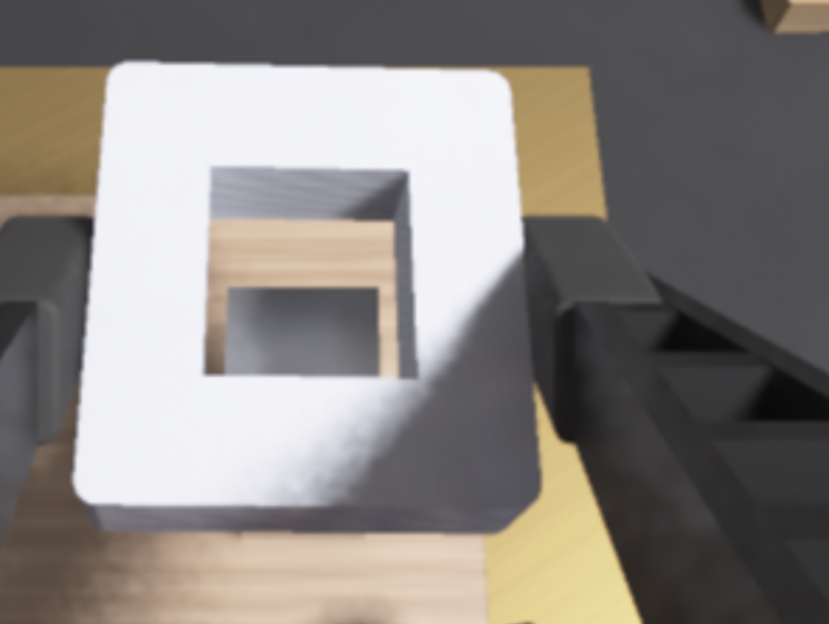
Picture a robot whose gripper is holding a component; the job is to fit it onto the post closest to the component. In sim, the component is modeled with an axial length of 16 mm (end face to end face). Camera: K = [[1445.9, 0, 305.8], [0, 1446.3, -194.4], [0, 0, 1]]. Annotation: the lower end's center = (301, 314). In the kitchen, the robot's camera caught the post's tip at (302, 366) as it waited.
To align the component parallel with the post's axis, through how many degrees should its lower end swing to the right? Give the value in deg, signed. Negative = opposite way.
3.4
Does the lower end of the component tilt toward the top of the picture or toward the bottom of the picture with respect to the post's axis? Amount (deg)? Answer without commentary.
0.3° up
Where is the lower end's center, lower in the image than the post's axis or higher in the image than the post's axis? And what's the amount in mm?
0 mm
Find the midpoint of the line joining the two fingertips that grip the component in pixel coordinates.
(306, 274)
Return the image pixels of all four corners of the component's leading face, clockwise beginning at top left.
(116, 122), (483, 130), (513, 535), (84, 531)
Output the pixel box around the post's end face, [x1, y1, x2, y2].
[222, 287, 383, 450]
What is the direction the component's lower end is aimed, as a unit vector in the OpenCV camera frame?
[-0.06, 0.57, 0.82]
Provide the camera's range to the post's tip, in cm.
18.4 cm
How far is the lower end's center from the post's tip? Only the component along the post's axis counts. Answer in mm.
Can't tell exactly from nearly end-on: roughly 6 to 26 mm. A side view would settle it.
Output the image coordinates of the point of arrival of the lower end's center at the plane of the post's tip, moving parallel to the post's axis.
(301, 365)
